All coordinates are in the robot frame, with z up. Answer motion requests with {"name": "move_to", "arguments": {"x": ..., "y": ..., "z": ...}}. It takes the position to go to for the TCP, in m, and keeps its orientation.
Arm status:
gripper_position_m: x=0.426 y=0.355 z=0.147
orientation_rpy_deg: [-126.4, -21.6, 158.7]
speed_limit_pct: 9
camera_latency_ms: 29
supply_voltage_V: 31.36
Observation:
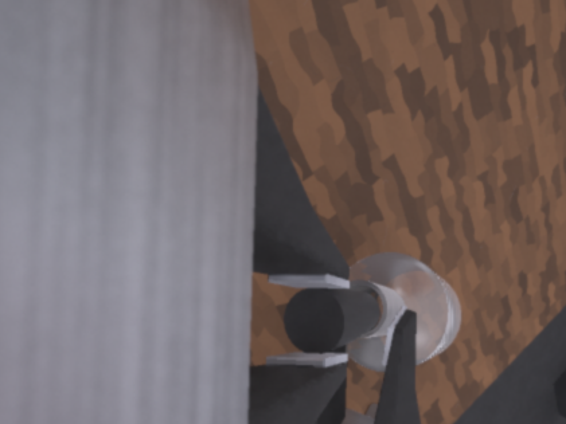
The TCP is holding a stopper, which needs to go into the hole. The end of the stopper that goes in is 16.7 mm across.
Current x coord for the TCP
0.426 m
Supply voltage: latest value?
31.36 V
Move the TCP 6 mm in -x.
{"name": "move_to", "arguments": {"x": 0.420, "y": 0.355, "z": 0.147}}
